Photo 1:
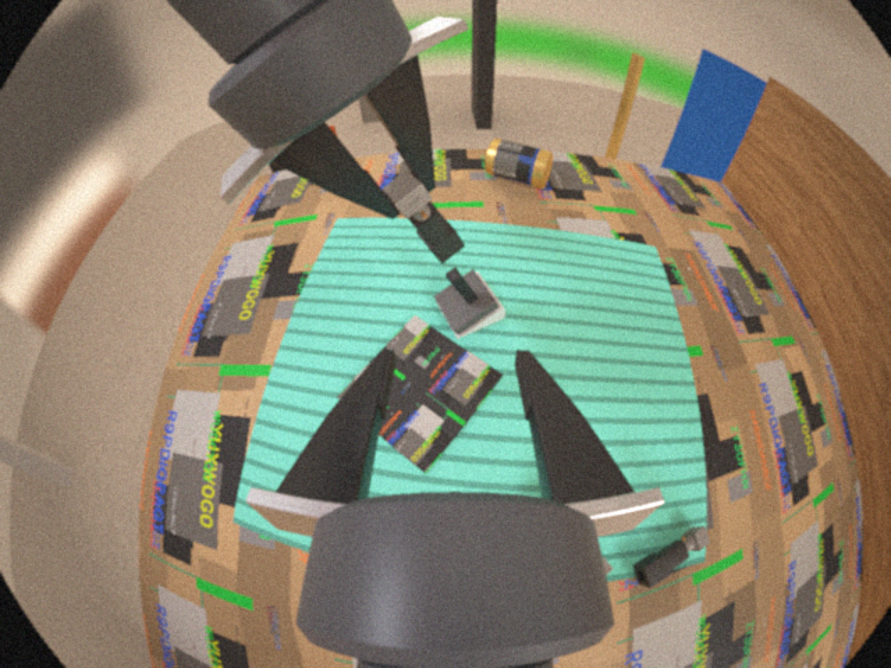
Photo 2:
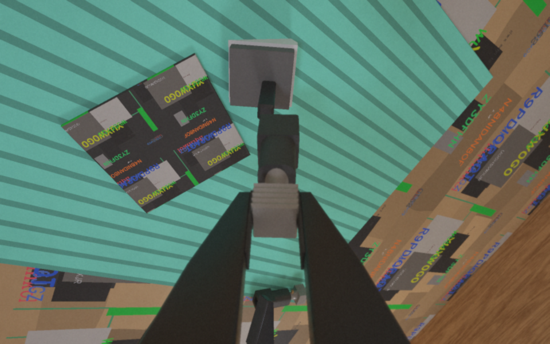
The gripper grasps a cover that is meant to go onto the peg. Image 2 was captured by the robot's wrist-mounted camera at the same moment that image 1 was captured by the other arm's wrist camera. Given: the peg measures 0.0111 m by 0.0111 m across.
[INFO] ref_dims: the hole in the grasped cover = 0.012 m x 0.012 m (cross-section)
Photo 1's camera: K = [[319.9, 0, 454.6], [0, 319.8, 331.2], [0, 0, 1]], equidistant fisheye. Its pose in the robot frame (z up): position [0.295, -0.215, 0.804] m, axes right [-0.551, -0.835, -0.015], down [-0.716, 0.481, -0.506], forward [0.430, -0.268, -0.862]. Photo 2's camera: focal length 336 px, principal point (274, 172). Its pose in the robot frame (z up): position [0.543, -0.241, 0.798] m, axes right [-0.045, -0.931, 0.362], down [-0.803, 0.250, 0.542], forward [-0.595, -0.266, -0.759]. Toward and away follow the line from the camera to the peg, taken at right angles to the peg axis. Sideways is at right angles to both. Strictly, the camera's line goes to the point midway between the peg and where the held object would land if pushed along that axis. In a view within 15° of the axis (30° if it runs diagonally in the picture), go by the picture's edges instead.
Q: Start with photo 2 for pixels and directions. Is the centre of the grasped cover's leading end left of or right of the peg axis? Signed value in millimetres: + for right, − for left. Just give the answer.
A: 9.4
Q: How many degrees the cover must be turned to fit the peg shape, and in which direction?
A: 4° clockwise
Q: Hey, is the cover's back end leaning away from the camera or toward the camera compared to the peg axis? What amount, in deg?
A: Away, 5°
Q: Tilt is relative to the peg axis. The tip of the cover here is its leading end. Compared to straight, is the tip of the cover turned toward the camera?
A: Yes
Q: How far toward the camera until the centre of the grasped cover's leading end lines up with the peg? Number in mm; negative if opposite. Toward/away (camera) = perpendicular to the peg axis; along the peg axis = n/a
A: -3.0
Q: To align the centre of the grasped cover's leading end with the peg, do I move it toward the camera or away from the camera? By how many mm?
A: Away, 3.0 mm
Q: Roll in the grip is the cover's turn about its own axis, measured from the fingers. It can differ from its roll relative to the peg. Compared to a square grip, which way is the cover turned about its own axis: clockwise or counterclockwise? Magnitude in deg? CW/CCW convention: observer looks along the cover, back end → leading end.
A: 0°
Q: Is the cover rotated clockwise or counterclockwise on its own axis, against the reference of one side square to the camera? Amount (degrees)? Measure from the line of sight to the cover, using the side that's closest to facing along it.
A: Counterclockwise, 2°
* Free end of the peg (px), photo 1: (452, 273)
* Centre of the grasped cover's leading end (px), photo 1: (446, 245)
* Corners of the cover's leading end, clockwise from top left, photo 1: (427, 246), (450, 228), (466, 246), (442, 264)
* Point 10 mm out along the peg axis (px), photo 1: (447, 267)
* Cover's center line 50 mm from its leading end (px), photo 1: (418, 208)
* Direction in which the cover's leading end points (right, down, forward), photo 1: [0.32, 0.25, 0.91]
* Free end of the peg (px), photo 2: (265, 113)
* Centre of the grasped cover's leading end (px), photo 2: (279, 130)
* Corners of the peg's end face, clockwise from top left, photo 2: (260, 108), (271, 108), (270, 118), (259, 118)
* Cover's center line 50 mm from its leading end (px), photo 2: (276, 187)
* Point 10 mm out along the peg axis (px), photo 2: (264, 119)
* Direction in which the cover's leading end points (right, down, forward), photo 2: [0.04, -0.63, 0.78]
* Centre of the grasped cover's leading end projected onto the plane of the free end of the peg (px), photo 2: (280, 110)
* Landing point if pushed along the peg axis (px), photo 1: (459, 264)
